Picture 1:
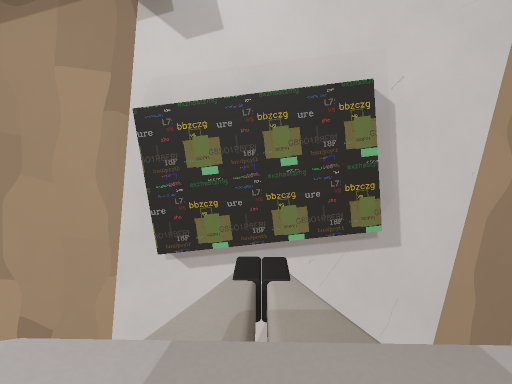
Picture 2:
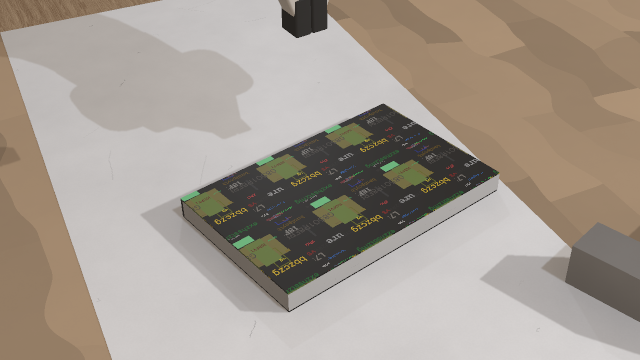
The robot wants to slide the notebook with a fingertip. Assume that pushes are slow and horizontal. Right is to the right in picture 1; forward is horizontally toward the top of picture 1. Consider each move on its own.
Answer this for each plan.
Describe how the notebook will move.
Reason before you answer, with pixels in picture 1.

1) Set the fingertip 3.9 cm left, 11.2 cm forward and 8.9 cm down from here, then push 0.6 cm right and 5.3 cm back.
Center of mass: [260, 170]
Path: [200, 44] to [212, 131]
Looking along the push, its line passes 2.8 cm right of the center of mass.
Pushing on the right turns it counterclockwise.
Answer: It slides, and turns counterclockwise by about 10° (seen from above).

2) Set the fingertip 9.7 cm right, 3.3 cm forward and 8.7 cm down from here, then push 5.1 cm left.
Center of mass: [260, 170]
Path: [412, 171] to [332, 170]
The line of the push goes through the center of mass.
That leaves almost no lever to turn it.
Answer: It slides along with almost no turn.
